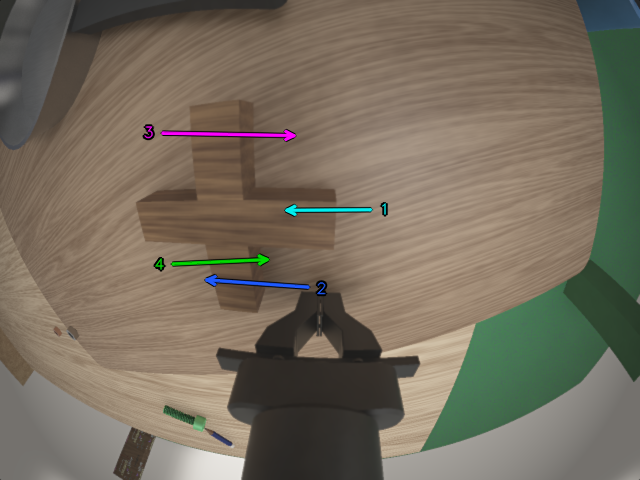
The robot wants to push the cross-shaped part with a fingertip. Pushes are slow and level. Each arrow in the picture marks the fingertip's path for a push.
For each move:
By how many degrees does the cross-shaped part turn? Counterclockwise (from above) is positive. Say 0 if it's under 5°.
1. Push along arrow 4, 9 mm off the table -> 34
